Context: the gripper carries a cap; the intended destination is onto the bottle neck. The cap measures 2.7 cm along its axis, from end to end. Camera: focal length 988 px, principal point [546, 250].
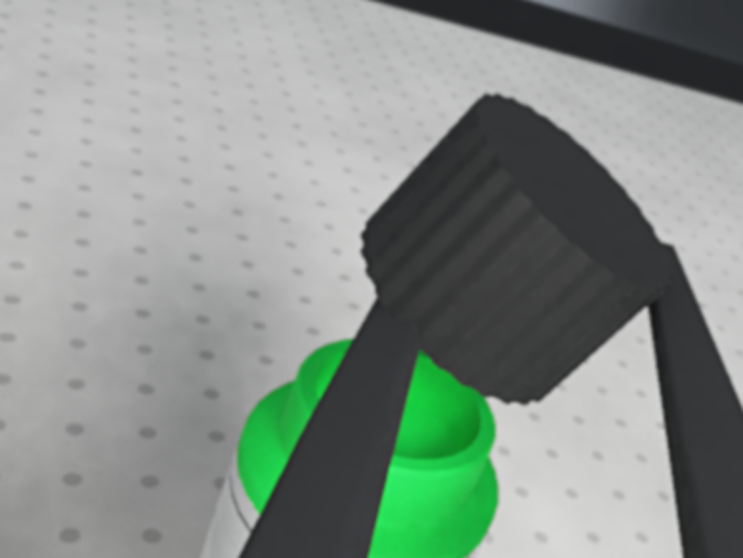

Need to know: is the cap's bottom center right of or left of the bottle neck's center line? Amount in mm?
right, 3.3 mm

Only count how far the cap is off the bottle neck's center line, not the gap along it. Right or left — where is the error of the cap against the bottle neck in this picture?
Right

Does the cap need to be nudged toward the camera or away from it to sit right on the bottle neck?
Toward it

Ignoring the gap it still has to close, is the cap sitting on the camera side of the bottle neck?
No

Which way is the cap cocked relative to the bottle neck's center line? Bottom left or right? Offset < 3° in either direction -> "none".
left

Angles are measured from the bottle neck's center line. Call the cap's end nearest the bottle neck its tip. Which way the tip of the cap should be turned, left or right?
It should be turned to the right.

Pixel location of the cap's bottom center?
[461, 303]

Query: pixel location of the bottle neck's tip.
[400, 399]

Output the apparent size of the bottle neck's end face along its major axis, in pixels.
202 px

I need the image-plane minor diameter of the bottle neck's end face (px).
121 px

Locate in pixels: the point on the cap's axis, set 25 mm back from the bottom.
[568, 198]

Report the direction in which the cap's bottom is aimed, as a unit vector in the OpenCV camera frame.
[-0.67, 0.65, 0.35]

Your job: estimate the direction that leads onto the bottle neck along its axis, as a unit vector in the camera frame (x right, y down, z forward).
[-0.37, 0.83, 0.42]

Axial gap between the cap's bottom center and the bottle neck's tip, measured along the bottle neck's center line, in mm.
16.7 mm

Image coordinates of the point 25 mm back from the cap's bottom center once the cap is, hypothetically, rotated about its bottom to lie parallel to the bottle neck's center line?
[518, 168]

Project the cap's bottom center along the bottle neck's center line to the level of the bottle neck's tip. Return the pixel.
[428, 384]
